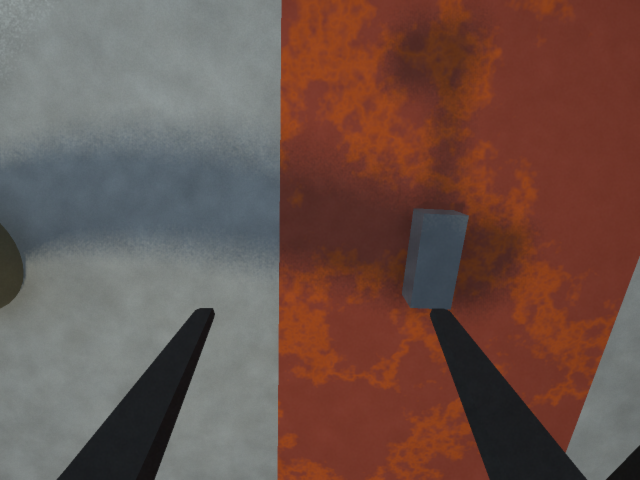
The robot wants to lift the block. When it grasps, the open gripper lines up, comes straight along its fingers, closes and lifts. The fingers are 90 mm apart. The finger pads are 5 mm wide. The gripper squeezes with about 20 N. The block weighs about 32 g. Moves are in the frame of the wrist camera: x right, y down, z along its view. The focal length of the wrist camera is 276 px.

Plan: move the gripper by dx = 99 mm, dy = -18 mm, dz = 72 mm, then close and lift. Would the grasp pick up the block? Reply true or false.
true

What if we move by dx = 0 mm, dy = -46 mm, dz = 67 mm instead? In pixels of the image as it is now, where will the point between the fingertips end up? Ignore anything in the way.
(321, 215)

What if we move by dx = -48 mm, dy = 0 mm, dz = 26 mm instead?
(227, 298)

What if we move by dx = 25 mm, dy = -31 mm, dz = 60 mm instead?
(360, 238)

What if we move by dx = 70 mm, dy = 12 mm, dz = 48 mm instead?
(439, 311)

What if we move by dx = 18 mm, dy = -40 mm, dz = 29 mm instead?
(355, 219)

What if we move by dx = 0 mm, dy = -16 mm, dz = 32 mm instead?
(321, 265)

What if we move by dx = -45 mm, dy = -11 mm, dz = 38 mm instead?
(240, 274)

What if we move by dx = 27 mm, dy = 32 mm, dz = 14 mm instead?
(380, 372)
